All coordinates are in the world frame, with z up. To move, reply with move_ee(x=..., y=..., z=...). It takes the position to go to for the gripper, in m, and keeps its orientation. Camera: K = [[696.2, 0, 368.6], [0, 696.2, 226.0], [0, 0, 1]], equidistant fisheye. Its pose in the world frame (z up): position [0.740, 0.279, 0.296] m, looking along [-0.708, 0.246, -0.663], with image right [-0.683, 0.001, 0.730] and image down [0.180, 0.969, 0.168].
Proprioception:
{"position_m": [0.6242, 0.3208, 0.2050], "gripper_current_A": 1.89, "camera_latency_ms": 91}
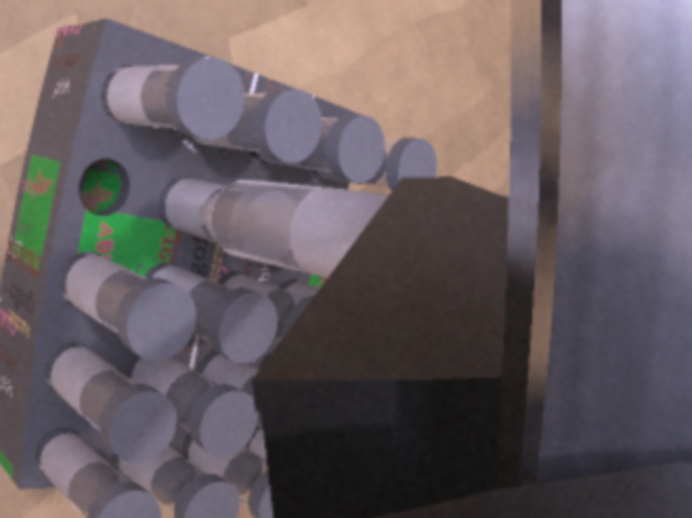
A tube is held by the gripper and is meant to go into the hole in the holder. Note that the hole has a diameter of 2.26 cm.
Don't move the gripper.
move_ee(x=0.6242, y=0.3208, z=0.2050)
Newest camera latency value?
91 ms
